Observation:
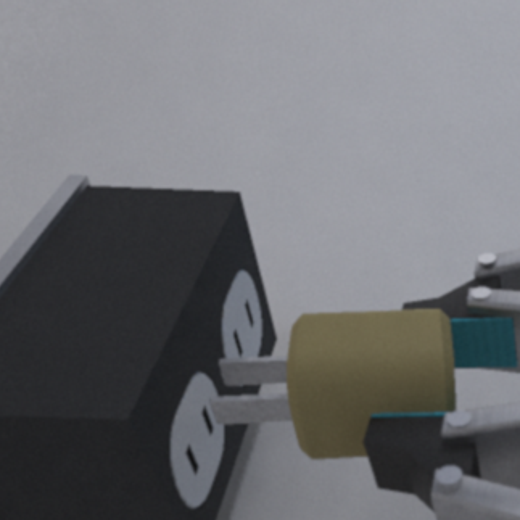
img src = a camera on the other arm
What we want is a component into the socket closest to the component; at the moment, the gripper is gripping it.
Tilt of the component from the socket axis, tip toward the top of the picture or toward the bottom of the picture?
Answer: down
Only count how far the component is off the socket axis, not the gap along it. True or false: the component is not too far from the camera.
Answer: True
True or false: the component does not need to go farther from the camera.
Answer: False
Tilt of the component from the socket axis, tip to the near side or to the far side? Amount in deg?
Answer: 5.0° to the near side
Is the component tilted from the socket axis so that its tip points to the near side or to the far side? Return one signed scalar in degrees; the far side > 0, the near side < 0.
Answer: -5.0
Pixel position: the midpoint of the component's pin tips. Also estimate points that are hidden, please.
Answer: (217, 391)
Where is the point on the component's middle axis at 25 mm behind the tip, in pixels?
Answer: (336, 385)
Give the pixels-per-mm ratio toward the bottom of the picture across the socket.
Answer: 4.4
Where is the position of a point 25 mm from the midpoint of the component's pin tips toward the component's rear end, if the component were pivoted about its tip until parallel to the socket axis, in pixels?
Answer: (335, 394)
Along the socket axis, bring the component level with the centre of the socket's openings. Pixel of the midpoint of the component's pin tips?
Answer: (181, 390)
